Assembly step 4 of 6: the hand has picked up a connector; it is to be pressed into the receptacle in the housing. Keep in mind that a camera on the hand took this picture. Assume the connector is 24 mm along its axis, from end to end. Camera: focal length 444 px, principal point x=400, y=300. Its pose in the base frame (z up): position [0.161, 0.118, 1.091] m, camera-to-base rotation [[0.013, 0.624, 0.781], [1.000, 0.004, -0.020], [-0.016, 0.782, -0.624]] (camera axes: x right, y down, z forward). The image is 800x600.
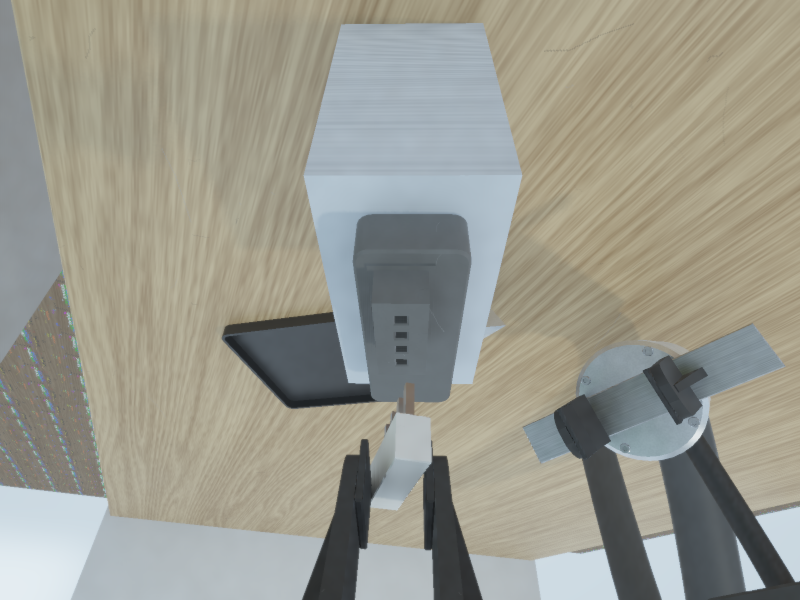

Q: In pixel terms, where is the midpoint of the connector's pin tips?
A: x=398, y=406
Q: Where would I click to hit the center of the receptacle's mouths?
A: x=401, y=343
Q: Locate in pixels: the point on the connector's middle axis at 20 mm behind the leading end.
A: x=396, y=472
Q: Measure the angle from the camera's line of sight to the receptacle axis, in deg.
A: 57°
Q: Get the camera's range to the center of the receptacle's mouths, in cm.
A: 14.1 cm
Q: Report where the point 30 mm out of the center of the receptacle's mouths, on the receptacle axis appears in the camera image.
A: x=399, y=435
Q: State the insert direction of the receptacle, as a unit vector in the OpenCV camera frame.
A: [0.02, -0.78, 0.62]
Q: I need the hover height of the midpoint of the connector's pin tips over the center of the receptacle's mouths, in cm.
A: 1.9 cm
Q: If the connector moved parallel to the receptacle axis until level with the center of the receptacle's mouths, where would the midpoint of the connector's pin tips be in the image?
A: x=399, y=353
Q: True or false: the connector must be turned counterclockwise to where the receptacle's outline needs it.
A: True
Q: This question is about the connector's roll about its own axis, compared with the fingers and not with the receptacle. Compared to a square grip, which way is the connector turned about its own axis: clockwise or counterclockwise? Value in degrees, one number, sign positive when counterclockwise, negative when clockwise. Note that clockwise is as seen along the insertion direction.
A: -15
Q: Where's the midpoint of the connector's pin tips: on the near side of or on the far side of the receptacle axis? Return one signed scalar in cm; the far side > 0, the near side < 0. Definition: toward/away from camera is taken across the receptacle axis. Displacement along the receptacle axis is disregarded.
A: 0.6
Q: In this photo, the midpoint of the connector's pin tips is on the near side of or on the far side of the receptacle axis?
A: far side
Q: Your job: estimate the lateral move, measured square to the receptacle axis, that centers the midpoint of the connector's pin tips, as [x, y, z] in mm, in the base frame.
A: [-6.0, 0.7, 0.0]
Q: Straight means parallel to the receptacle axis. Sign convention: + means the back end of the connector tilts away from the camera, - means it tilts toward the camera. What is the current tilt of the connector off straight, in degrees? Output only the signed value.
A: -6
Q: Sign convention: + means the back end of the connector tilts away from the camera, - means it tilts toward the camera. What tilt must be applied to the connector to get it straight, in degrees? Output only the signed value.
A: +6
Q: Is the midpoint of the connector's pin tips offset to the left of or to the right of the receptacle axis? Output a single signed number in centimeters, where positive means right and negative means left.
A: -0.1
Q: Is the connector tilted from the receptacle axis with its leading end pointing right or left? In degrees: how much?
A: 0°
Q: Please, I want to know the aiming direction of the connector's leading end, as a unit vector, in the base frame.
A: [0.10, 0.00, -1.00]
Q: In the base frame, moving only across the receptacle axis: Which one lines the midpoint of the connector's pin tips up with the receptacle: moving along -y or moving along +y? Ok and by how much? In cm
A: +y, 0.1 cm
